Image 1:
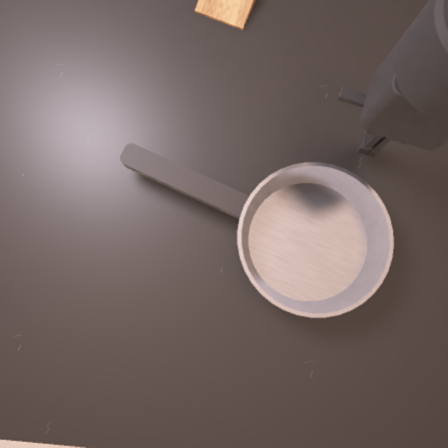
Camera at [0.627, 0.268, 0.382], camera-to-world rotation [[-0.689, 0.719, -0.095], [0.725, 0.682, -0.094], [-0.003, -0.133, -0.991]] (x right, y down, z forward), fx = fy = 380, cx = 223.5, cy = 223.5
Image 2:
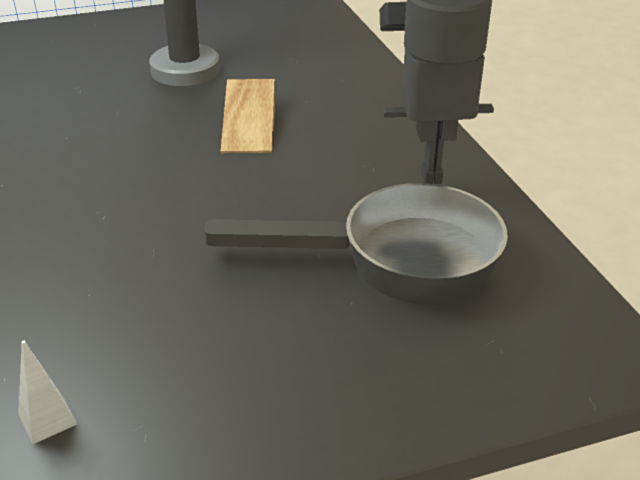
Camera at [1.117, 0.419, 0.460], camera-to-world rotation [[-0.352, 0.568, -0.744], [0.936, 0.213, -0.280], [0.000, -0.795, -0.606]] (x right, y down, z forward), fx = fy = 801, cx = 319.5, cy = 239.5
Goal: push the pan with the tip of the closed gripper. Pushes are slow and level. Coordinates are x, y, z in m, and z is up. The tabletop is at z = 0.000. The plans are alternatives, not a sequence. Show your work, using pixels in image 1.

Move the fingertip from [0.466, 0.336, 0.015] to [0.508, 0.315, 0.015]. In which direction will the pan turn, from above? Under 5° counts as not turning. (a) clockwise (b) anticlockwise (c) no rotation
Center of mass: [299, 235]
Path: [388, 202] to [343, 218]
The line of the push goes through the center of mass.
That leaves almost no lever to turn it.
Answer: c

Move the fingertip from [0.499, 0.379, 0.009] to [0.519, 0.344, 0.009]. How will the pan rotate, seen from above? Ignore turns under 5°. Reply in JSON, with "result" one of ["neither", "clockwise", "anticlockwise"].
Center of mass: [299, 235]
Path: [397, 258] to [356, 248]
Looking along the push, its line passes 0.002 m right of the center of mass.
That leaves almost no lever to turn it.
Answer: {"result": "neither"}

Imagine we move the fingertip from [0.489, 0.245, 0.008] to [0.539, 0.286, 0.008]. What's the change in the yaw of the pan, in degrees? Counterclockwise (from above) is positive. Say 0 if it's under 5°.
Center of mass: [299, 235]
Path: [302, 159] to [298, 222]
The line of the push goes through the center of mass.
That leaves almost no lever to turn it.
Answer: 0

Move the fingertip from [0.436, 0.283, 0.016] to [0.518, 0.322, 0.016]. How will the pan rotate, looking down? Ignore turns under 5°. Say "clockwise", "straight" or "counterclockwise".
Center of mass: [299, 235]
Path: [367, 145] to [343, 231]
Looking along the push, its line passes 0.039 m left of the center of mass.
Pushing on the left turns it clockwise.
Answer: clockwise
